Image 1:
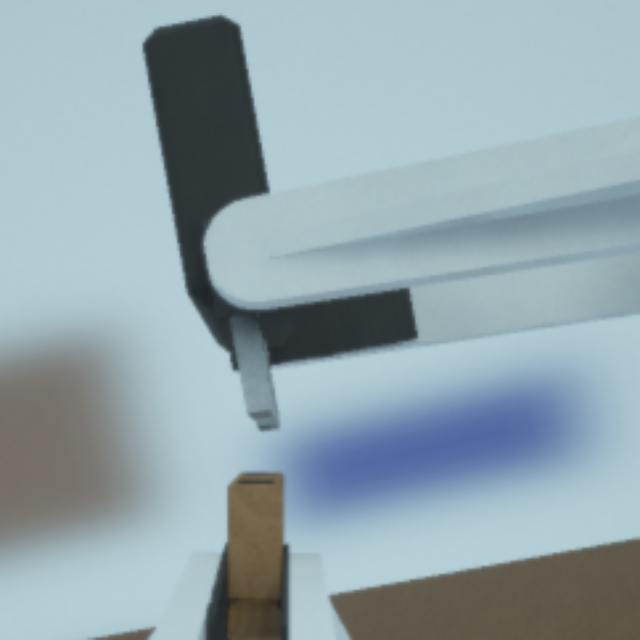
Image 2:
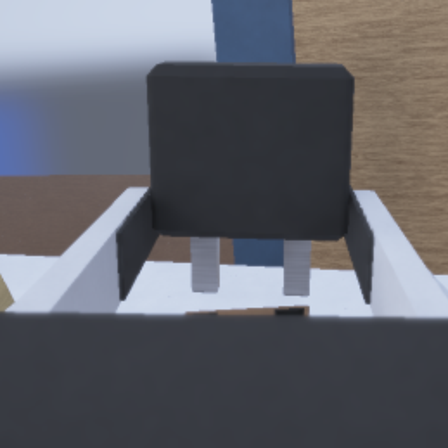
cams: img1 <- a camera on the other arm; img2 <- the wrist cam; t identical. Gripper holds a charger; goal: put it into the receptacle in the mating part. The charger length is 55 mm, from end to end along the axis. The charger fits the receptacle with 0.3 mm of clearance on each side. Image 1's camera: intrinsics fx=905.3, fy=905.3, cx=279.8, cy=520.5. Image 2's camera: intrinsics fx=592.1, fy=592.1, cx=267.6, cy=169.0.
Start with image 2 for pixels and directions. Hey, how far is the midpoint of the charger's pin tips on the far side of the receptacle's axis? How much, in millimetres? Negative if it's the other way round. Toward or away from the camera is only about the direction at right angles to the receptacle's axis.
-1

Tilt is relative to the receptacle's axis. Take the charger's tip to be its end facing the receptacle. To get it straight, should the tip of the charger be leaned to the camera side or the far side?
Lean it 10° to the far side.

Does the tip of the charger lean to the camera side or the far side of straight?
It leans to the camera side, by 10°.

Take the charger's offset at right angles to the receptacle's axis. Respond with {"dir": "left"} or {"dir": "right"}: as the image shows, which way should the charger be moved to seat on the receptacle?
{"dir": "left"}

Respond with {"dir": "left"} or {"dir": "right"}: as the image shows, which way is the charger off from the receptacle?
{"dir": "right"}

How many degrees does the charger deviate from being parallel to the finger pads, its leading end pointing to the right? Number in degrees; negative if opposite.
0

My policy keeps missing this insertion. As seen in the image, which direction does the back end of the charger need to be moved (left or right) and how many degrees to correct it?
Left, 7 degrees

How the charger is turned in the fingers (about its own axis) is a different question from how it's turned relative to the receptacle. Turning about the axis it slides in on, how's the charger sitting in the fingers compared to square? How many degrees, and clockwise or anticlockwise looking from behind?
3 degrees clockwise

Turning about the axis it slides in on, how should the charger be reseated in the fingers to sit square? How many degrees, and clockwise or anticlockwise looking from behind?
3 degrees anticlockwise
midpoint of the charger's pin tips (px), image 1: [266, 423]
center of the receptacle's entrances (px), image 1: [258, 477]
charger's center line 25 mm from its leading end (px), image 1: [238, 269]
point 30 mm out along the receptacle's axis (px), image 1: [260, 284]
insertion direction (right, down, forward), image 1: [-0.01, 0.99, 0.11]
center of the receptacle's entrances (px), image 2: [245, 317]
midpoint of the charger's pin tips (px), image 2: [251, 291]
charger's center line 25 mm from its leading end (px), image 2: [251, 192]
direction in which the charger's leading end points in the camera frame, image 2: [-0.01, 0.97, 0.25]
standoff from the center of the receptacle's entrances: 9 mm
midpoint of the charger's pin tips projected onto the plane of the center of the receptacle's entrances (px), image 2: [254, 319]
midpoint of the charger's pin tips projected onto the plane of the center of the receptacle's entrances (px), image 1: [265, 476]
